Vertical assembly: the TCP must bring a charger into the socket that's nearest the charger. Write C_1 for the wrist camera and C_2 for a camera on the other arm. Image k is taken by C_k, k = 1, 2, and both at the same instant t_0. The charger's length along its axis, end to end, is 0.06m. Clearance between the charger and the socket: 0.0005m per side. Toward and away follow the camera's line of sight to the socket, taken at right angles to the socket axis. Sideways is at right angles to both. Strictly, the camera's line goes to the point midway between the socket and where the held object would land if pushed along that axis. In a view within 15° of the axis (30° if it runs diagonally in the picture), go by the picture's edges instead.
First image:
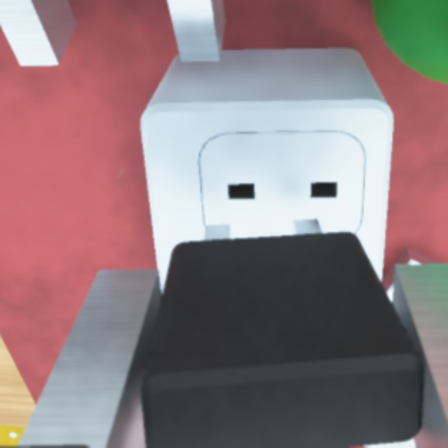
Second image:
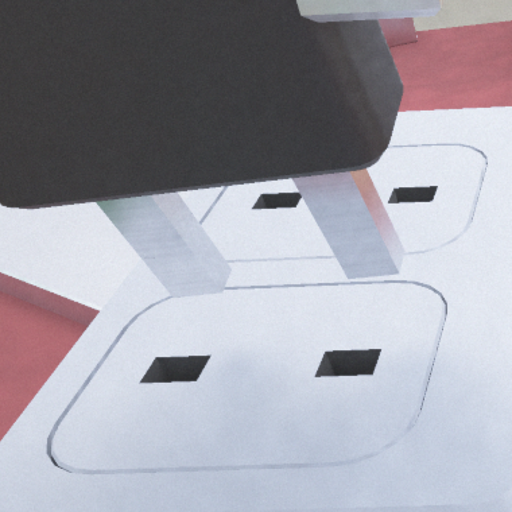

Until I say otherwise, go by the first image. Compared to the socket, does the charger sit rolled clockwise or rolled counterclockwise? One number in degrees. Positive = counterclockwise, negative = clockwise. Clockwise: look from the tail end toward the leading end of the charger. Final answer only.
0.0
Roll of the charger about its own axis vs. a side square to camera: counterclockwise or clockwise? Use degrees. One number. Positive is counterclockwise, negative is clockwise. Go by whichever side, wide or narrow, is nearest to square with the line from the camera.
-5.6
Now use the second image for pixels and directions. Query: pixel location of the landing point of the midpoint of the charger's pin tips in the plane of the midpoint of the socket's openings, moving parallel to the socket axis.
(315, 339)
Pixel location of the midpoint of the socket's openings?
(261, 365)
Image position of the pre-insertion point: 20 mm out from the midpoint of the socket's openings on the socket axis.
(195, 226)
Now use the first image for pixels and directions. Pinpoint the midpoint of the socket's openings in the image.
(282, 190)
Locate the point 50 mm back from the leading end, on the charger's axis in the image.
(280, 366)
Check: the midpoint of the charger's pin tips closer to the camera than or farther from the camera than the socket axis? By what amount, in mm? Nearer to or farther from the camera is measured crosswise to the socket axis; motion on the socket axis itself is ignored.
farther, 4.9 mm
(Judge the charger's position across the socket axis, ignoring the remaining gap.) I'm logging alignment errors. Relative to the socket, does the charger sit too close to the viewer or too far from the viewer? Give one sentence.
It sits too far from the viewer.
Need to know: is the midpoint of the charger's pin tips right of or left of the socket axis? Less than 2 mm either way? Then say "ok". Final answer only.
left
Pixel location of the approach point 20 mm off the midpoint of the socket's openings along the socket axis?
(284, 236)
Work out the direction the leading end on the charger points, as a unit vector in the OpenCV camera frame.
[-0.09, -0.21, 0.97]
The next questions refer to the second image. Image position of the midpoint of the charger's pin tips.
(290, 277)
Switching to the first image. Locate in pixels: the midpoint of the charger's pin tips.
(262, 228)
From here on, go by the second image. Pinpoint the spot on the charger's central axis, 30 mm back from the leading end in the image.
(142, 44)
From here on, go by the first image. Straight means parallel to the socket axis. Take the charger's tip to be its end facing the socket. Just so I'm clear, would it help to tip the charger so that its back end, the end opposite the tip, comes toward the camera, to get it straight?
No
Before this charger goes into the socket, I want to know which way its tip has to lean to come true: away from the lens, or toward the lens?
Toward the lens
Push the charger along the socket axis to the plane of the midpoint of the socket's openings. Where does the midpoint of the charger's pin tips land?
(262, 206)
